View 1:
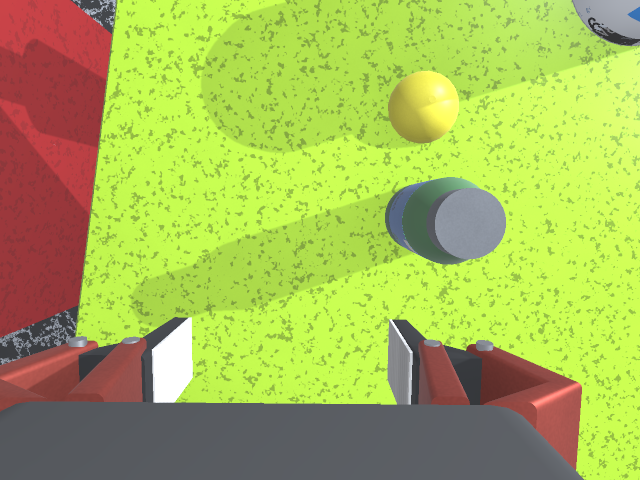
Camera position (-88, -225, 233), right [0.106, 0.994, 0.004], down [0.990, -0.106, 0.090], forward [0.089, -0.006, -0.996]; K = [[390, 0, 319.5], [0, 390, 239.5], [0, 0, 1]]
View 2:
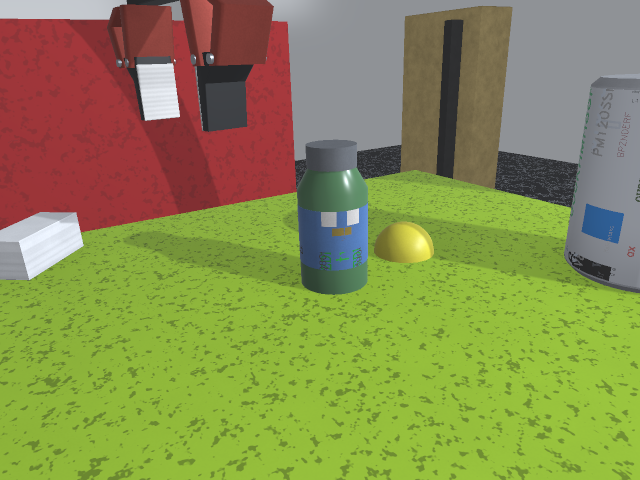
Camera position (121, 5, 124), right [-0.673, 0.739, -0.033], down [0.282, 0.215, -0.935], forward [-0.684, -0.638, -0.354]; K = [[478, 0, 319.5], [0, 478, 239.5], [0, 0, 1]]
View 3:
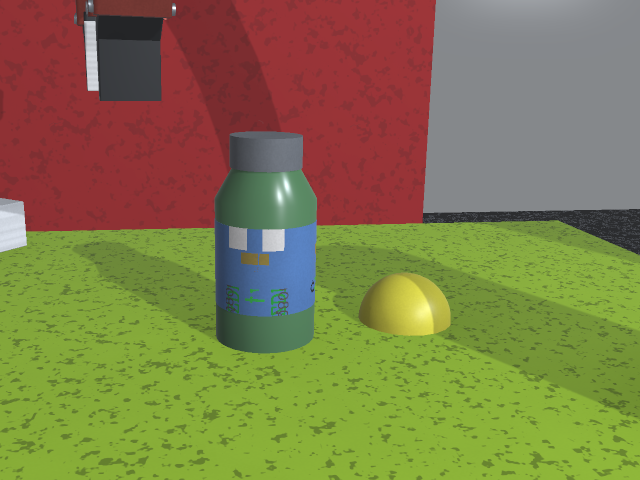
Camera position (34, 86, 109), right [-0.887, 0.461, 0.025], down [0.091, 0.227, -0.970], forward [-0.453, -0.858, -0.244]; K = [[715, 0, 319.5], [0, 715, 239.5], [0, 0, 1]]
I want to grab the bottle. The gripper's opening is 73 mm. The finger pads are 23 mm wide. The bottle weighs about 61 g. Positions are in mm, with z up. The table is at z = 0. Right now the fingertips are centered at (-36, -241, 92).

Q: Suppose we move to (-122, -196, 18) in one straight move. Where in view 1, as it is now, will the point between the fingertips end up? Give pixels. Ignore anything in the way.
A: (364, 136)

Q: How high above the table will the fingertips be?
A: 18 mm

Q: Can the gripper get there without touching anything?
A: No.

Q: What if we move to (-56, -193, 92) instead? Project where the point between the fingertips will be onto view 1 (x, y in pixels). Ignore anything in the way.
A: (414, 284)

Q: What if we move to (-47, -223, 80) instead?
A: (333, 307)

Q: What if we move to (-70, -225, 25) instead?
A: (321, 239)

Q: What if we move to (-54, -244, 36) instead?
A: (287, 274)
